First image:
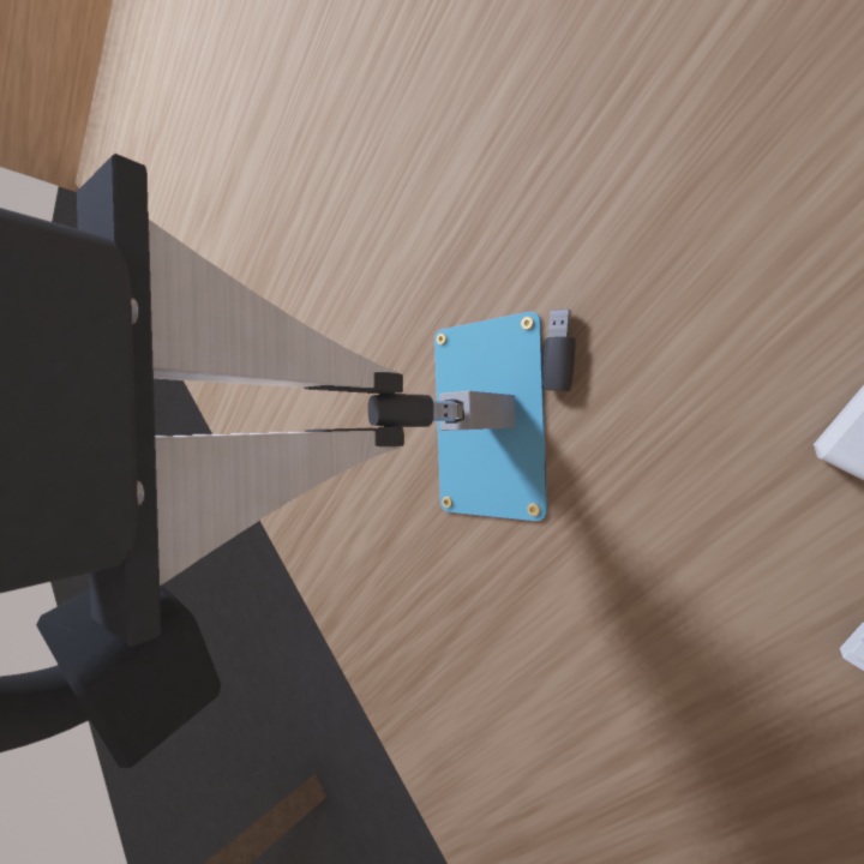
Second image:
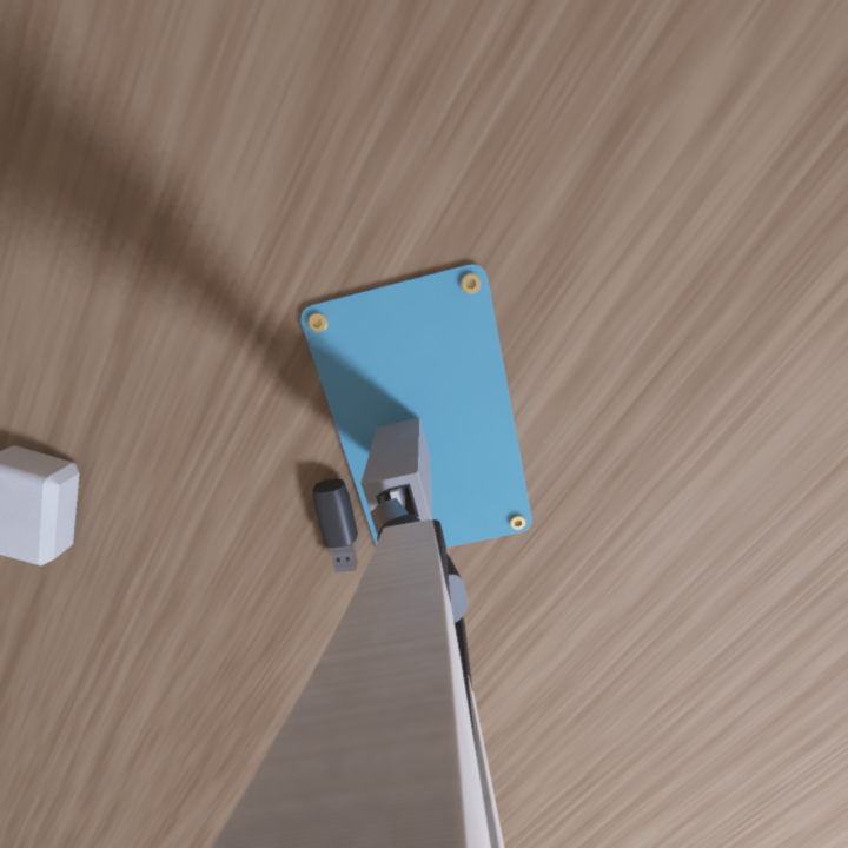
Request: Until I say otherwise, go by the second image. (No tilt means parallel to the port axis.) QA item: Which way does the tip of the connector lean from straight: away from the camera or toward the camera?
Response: The tip leans 7° away from the camera.
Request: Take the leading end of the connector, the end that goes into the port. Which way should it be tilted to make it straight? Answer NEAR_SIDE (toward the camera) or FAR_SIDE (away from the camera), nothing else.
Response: NEAR_SIDE
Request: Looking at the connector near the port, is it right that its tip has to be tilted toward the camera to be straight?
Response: Yes
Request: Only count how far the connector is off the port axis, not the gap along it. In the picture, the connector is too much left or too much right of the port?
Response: Too much left
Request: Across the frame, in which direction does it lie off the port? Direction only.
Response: left
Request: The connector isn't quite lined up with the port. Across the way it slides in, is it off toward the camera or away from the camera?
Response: away
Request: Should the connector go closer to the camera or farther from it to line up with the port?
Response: Closer
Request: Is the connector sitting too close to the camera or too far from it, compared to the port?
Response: Too far
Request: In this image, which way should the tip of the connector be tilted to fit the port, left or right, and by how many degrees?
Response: Right, 21 degrees
